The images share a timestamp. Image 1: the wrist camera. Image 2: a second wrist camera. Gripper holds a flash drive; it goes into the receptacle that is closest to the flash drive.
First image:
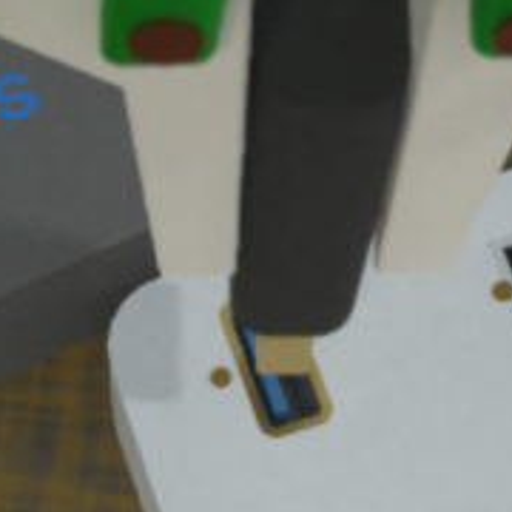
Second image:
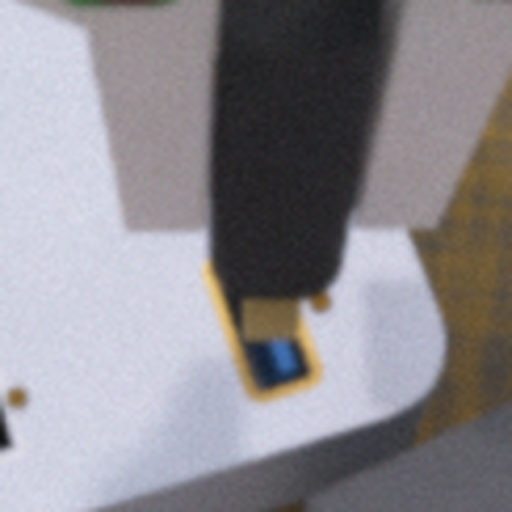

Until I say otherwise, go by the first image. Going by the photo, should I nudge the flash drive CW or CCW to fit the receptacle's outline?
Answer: Nudge it 18° CCW.
